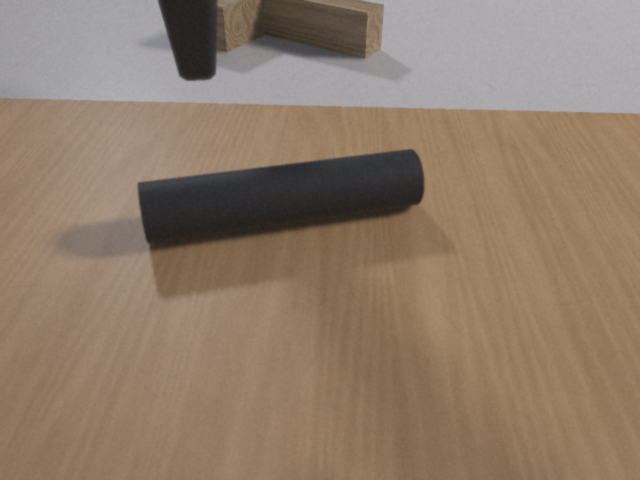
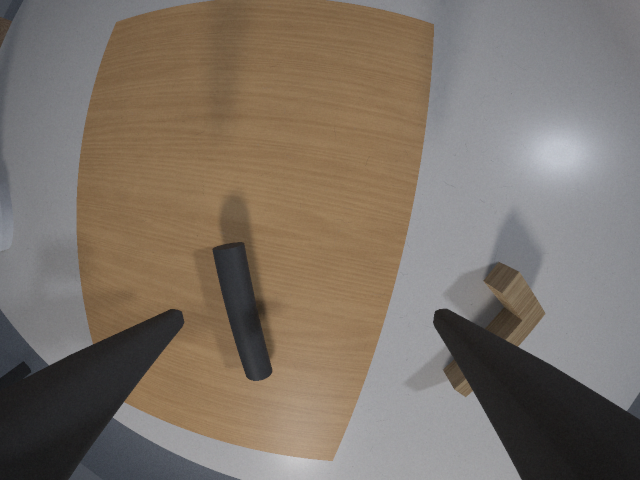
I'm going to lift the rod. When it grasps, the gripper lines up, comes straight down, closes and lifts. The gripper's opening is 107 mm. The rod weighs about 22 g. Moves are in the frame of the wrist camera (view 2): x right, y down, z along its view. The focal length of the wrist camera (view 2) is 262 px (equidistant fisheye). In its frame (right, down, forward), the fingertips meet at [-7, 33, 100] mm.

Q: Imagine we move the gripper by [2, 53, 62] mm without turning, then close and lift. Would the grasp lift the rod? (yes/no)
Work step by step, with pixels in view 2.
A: Open fingertips: [237, 365] and [392, 365]
Their height above the table: 5 mm
Way in: clear.
The fingers overlap it by 14 mm from their tips.
They only catch its edge, so the first finger pushes it aside.
Answer: no

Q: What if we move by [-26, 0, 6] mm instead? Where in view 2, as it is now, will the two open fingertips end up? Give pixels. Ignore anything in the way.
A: [146, 308] and [370, 316]
